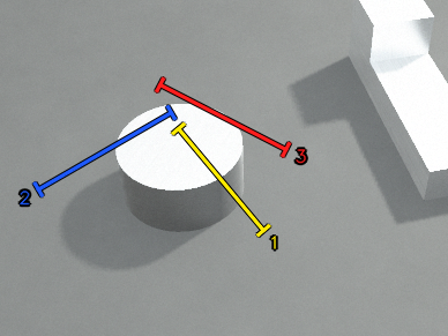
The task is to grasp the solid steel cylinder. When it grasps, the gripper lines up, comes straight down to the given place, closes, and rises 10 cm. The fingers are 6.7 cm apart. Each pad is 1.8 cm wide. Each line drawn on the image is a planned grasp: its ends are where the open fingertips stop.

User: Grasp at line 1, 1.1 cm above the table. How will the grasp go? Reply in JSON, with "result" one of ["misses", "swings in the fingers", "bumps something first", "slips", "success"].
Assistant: {"result": "bumps something first"}
